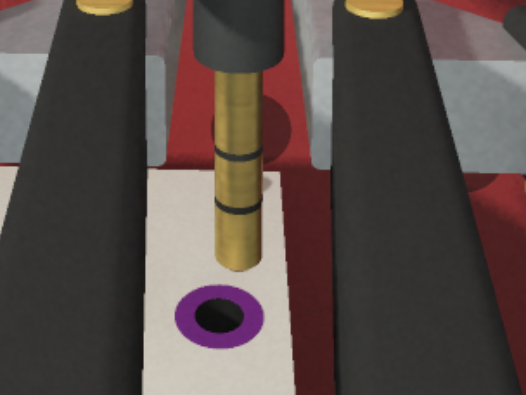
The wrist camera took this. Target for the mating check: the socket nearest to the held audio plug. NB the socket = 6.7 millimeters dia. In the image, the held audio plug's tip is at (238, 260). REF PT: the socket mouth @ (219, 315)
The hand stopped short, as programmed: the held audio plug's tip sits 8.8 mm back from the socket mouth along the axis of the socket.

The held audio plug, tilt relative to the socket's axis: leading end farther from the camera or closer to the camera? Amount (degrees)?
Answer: 0°

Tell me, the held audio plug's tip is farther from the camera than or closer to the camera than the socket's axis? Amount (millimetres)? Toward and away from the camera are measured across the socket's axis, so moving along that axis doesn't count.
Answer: 0.6 mm closer

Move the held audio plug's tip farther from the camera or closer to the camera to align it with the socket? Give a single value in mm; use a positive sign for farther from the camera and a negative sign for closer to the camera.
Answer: 0.6

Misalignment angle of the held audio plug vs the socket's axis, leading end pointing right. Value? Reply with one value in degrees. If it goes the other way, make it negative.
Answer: 0

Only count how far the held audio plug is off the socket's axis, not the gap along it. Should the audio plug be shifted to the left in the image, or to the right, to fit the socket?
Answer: It should be shifted to the left.

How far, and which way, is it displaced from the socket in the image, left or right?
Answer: 2.6 mm right

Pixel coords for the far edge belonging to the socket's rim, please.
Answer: (219, 298)

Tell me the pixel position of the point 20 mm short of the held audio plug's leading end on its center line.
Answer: (238, 123)

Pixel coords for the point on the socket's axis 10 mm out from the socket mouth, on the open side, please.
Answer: (219, 249)

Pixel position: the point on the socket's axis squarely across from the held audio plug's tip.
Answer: (219, 257)

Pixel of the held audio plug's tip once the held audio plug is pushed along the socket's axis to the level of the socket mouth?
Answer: (238, 319)
